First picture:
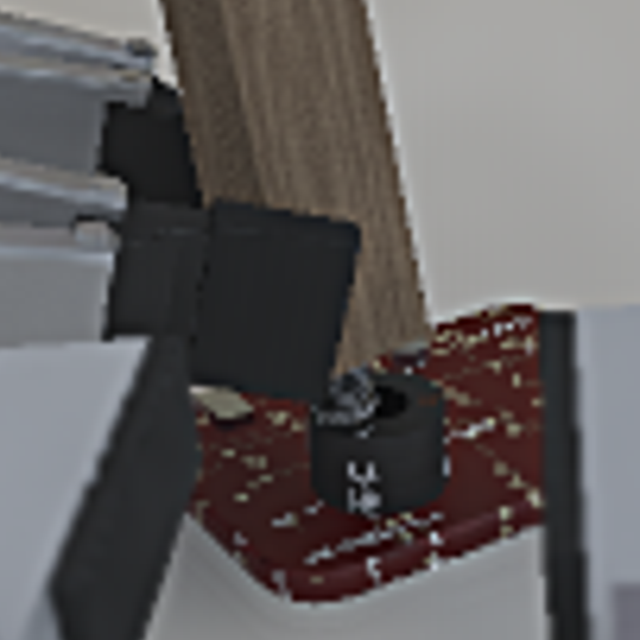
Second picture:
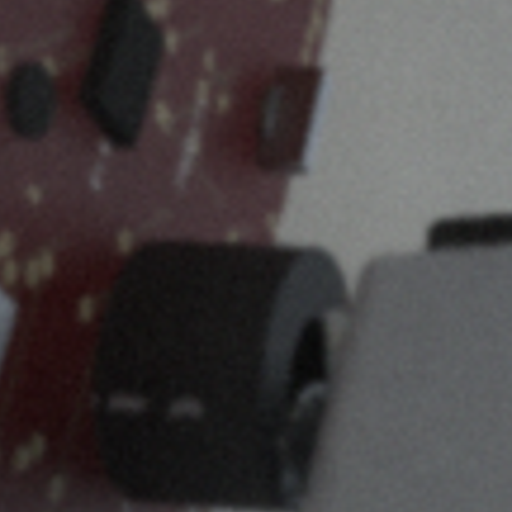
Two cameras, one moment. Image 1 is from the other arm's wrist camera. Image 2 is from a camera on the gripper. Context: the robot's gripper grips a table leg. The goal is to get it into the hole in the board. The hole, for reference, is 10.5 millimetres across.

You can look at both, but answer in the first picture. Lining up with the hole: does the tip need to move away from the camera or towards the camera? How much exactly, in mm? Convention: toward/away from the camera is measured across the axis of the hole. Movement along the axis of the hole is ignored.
away, 2.8 mm
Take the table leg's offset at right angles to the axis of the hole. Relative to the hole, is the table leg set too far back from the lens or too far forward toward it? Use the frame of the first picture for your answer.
Too far forward toward the lens, 2.8 mm.
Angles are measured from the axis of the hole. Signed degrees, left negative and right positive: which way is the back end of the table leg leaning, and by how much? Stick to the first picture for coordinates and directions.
-8°
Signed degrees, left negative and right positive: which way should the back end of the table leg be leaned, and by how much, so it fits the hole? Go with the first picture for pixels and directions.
+8°
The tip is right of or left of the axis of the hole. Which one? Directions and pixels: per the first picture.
left
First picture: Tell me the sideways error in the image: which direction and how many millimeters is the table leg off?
Left, 4.7 mm
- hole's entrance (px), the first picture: (376, 402)
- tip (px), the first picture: (346, 409)
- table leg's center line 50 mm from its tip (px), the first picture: (283, 106)
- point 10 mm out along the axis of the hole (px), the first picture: (373, 345)
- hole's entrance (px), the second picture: (311, 380)
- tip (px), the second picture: (306, 443)
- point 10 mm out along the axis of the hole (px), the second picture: (429, 388)
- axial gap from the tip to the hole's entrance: 0.7 mm
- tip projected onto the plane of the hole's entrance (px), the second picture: (297, 442)
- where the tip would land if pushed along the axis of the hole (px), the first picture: (346, 413)
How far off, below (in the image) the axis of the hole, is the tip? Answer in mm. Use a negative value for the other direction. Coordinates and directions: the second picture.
5.1
